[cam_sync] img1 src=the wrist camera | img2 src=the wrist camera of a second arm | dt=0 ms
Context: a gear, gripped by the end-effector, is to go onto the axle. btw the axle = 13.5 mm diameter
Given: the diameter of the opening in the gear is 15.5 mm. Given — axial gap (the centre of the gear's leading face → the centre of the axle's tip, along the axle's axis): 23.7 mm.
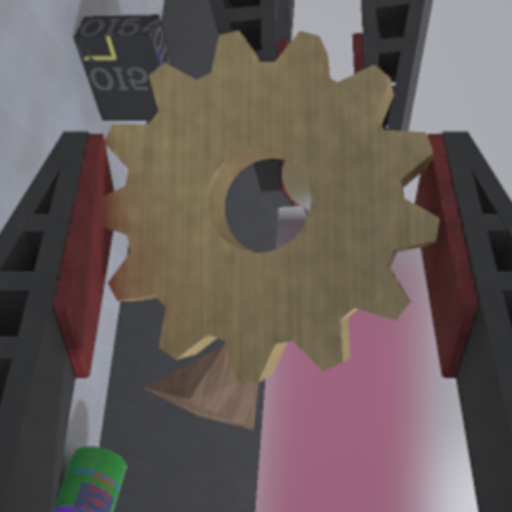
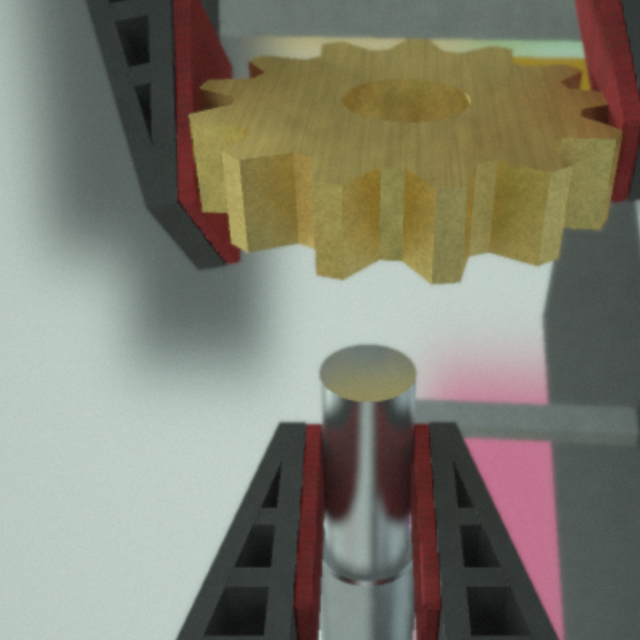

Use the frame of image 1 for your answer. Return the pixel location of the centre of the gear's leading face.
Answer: (271,206)
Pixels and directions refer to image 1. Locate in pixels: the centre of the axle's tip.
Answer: (317,173)
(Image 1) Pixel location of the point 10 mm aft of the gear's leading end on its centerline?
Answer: (259,200)
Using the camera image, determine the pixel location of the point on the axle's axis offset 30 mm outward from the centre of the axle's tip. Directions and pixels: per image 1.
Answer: (291,144)
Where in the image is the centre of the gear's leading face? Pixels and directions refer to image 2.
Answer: (403,183)
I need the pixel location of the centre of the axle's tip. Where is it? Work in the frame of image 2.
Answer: (368,371)
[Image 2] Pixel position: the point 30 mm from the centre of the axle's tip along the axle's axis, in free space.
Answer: (368,163)
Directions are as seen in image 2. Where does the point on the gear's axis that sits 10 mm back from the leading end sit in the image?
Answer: (405,105)
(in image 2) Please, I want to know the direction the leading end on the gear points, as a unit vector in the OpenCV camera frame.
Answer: [0.00, 0.78, 0.63]
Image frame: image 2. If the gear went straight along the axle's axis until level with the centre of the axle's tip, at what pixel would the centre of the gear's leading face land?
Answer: (399,336)
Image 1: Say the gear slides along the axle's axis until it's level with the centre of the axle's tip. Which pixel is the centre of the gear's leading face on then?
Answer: (295,220)
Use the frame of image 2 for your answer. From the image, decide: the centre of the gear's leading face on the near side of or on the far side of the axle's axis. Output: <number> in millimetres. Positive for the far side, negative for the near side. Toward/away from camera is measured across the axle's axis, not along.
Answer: 8.7
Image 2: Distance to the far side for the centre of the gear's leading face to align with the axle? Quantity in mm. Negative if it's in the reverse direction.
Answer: -8.7
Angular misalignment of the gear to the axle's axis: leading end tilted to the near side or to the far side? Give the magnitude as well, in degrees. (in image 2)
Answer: Near side, 1°
